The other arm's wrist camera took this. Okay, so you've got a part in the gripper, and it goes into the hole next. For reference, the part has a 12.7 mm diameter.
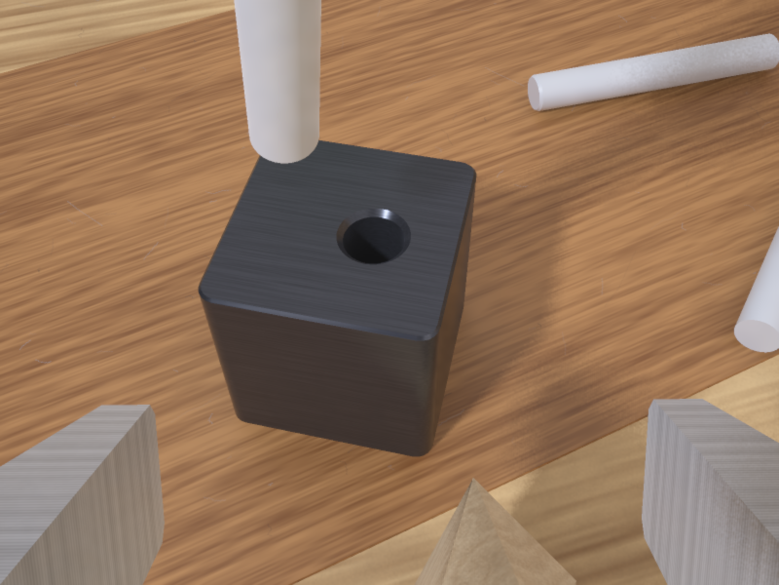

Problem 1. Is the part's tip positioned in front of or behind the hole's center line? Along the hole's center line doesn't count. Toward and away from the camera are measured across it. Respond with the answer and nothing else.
in front

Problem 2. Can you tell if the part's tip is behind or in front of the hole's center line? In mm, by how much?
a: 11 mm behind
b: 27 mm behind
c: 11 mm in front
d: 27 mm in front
c

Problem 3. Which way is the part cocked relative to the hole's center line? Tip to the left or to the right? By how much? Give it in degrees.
4° left

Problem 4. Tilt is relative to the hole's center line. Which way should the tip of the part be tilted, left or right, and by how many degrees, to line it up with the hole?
Right, 4 degrees

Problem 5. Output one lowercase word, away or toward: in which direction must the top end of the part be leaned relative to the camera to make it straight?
away

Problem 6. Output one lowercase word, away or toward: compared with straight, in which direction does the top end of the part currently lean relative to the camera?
toward
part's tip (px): (284, 136)
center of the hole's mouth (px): (373, 235)
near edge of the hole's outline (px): (376, 259)
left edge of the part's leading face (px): (253, 137)
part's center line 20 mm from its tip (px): (281, 65)
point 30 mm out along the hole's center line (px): (370, 137)
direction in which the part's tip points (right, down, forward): [-0.09, 0.41, 0.91]
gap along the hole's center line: 41 mm
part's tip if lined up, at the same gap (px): (368, 93)
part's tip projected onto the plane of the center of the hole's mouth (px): (304, 277)
